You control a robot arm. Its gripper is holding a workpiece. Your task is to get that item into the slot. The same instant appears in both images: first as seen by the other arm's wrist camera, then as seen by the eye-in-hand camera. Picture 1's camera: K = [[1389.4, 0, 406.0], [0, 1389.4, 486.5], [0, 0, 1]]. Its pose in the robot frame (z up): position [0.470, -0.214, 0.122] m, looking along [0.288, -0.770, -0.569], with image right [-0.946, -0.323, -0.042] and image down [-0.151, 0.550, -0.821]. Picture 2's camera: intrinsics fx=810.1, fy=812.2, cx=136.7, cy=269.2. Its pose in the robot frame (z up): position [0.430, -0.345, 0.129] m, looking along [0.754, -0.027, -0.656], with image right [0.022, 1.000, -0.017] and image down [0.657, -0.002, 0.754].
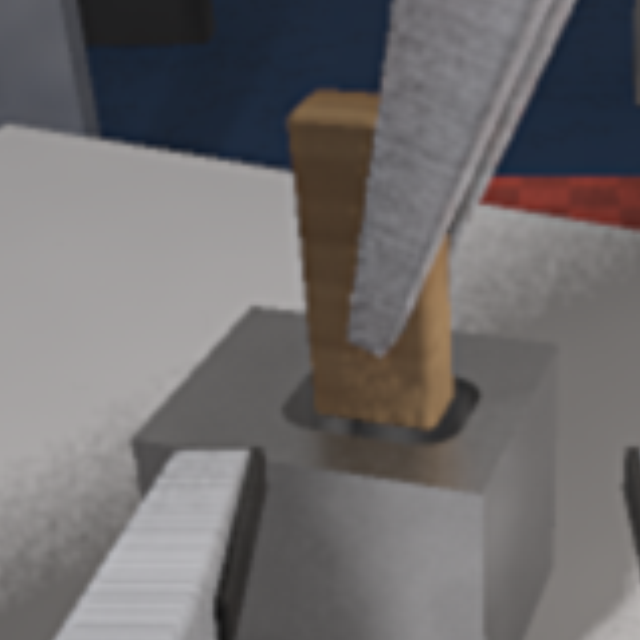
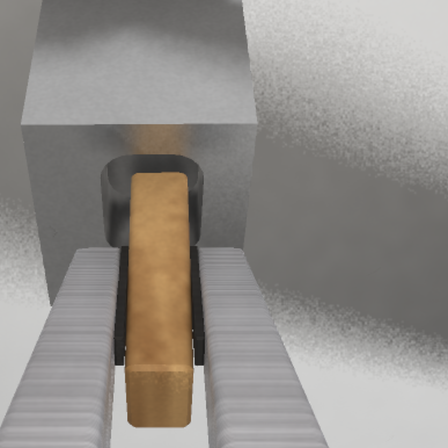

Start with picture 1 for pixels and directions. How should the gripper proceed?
It's lined up and straight, so slide it straight in.
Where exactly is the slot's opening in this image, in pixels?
(381, 401)
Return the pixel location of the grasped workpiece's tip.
(384, 406)
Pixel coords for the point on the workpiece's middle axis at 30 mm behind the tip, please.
(369, 164)
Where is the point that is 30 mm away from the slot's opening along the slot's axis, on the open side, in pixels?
(367, 162)
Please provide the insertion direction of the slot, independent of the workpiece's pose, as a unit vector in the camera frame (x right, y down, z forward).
[0.04, 0.82, 0.57]
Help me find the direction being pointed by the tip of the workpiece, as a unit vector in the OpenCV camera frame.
[0.04, 0.82, 0.57]
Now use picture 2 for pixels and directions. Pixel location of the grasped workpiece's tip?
(159, 205)
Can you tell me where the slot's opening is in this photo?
(152, 207)
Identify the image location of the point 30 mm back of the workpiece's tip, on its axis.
(159, 360)
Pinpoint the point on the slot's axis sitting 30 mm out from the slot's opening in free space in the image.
(151, 362)
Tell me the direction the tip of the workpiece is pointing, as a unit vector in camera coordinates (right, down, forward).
[0.02, -0.76, 0.65]
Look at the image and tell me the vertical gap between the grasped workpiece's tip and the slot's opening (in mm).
0.2 mm
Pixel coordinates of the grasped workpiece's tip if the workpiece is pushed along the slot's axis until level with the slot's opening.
(159, 204)
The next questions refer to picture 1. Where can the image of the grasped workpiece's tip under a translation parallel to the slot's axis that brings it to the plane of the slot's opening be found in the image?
(384, 407)
